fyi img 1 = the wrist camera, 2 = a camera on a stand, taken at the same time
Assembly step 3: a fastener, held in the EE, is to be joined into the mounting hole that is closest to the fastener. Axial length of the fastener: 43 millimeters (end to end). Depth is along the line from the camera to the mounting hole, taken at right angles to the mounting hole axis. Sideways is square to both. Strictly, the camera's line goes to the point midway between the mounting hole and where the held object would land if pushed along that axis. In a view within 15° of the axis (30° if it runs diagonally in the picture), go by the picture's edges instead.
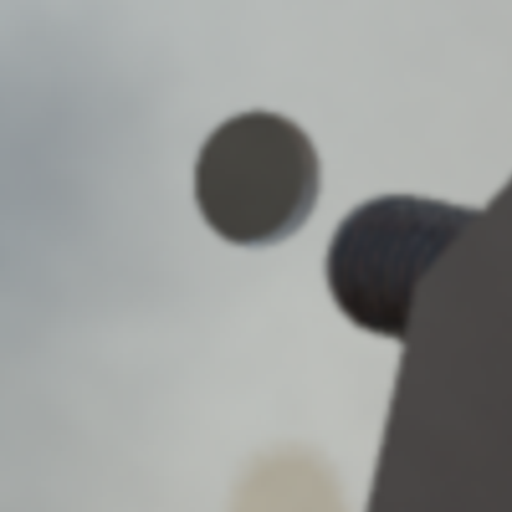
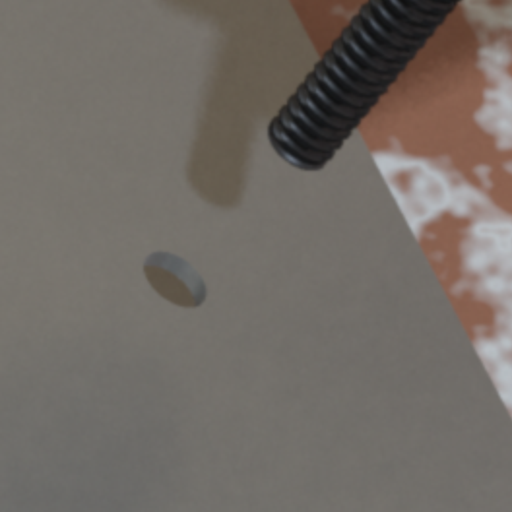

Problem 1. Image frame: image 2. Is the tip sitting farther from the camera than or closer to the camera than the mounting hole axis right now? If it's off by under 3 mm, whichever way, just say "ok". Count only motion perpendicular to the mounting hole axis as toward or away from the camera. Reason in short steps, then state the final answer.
Image 2: tip at [295, 146], mounting hole at [175, 279]
Image 1: tip at [387, 263], mounting hole at [257, 179]
Let g be the gap along the axis, d the offset away from image 2's camera, and s the offset to the right in image 2
s ≈ 1.0 mm
In image 2 it looks 14.6 mm out along the axis: 0.81 g + 0.58 d = 14.6
In image 1 it looks 2.3 mm across the axis (down is positive): 0.99 d + 0.14 s = 2.3
Solving: g = 16.5 mm, d = 2.2 mm
Answer: ok
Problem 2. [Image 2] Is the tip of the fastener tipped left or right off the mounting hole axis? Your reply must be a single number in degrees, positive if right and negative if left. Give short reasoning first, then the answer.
Tip at [295, 146]
10 mm back along its center line: [364, 61]
If it were straight, that would be at [364, 61]
The difference has a component of 0.0 px left
At about 12.52 px/mm, that's 0.0 / 12.52 = 0.0 mm
Its rear end leans asin(0.0 / 10) = 0° that way
Answer: 0
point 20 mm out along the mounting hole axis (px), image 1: [450, 218]
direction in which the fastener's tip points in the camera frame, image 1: [-0.29, -0.07, 0.95]
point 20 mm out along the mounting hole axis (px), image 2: [301, 120]
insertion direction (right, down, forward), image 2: [-0.41, 0.57, 0.71]
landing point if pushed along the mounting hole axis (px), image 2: [193, 274]
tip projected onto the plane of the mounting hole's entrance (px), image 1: [234, 226]
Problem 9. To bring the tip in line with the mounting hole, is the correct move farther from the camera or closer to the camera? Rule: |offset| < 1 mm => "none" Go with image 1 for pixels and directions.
none
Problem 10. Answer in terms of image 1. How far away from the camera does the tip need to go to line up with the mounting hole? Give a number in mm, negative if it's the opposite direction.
0.6
